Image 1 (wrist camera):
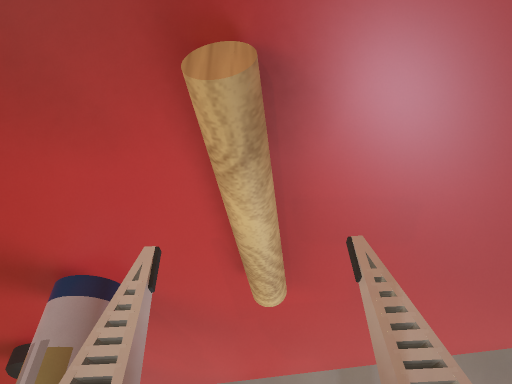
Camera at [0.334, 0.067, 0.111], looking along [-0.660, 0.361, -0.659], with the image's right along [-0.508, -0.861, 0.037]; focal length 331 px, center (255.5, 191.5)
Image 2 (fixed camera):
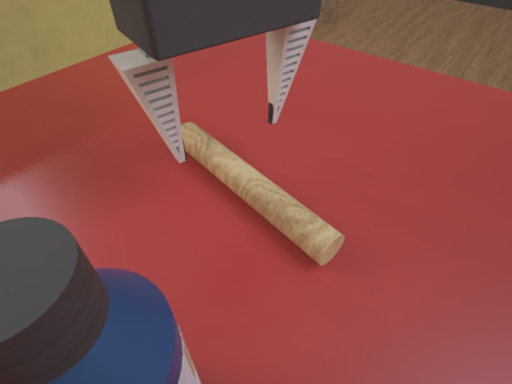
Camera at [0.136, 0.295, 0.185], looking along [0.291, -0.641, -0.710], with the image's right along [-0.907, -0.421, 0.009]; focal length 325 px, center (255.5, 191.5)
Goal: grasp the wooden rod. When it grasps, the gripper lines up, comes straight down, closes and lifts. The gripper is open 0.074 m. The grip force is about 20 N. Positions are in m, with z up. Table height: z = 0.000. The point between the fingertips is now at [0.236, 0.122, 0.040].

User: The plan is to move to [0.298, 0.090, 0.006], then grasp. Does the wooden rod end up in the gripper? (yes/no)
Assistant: no

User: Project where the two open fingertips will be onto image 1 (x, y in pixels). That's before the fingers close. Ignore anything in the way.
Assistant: [116, 33] and [358, 20]

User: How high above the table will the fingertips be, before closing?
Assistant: 0.006 m

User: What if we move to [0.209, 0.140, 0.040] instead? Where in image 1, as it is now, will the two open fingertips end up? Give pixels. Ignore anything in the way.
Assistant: [171, 284] and [328, 276]

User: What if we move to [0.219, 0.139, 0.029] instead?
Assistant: [162, 253] and [319, 245]

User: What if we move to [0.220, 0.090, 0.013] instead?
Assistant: [250, 190] and [415, 182]
